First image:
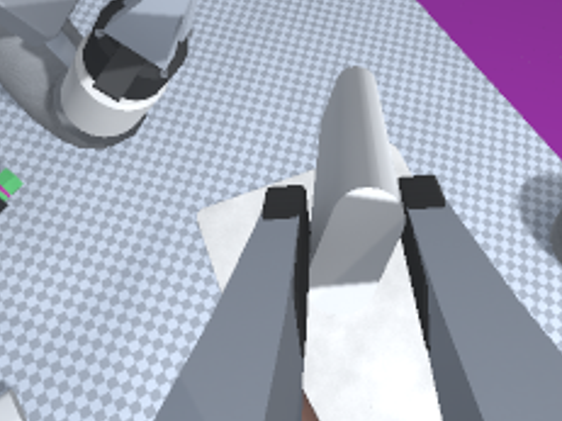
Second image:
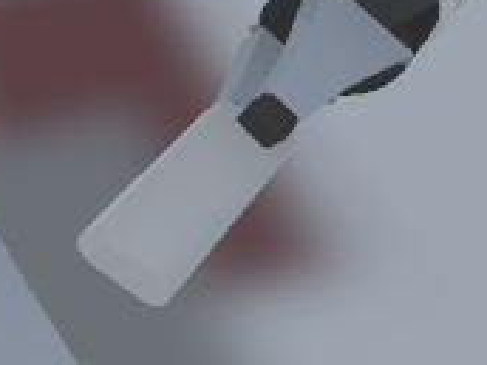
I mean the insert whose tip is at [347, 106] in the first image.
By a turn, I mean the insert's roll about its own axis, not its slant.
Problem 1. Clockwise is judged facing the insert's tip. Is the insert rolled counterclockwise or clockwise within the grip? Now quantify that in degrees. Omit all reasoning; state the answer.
25 deg counterclockwise
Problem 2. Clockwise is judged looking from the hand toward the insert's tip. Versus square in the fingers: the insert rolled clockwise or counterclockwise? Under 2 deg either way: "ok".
Clockwise
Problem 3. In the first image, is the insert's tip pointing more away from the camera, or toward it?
Away
